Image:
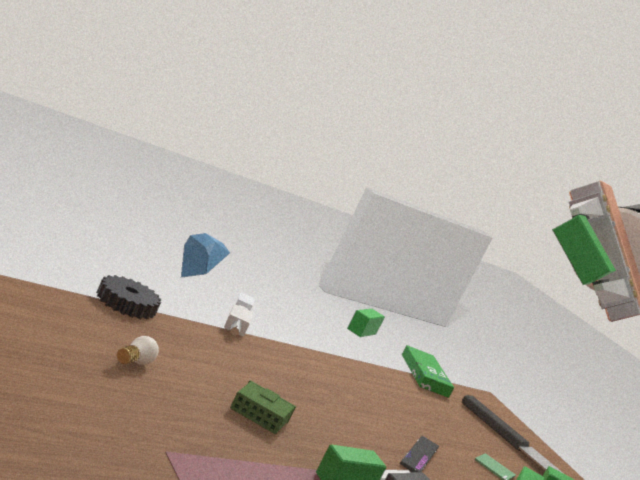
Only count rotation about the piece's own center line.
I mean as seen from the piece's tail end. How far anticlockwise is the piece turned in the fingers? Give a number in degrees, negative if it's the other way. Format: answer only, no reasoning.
-12
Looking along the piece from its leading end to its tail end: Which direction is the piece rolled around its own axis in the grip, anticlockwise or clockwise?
anticlockwise
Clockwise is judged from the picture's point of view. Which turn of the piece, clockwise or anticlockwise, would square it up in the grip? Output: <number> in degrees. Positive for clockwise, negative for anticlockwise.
+12
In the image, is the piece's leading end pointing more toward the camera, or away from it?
toward
